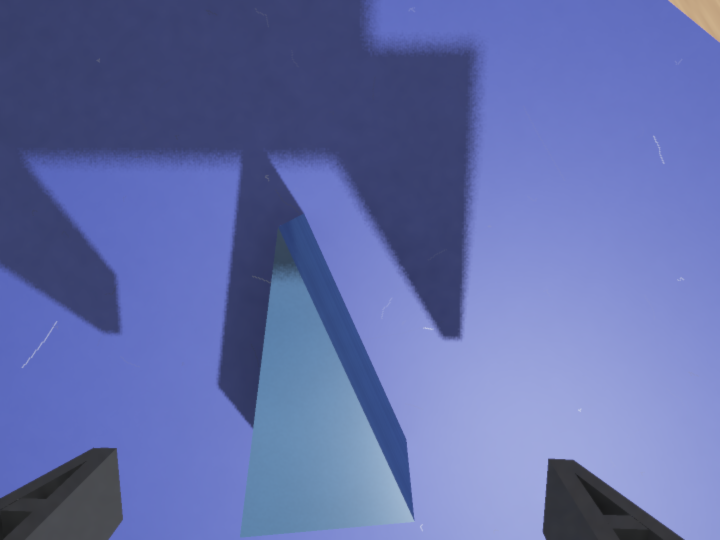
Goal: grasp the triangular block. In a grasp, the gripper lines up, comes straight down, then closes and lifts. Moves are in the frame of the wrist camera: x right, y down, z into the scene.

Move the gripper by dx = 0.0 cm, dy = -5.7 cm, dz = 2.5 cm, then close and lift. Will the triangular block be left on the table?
No
